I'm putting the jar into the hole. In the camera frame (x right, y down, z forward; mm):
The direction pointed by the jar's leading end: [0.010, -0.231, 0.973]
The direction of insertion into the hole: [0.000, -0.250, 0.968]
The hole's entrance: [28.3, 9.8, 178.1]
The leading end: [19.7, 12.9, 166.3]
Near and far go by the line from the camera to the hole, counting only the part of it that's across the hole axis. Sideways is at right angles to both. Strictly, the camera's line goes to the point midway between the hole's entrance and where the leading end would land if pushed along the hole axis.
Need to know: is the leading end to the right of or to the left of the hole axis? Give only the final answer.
Left
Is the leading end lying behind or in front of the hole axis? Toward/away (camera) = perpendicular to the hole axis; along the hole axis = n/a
In front
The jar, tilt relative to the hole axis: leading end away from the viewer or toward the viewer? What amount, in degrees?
1° away
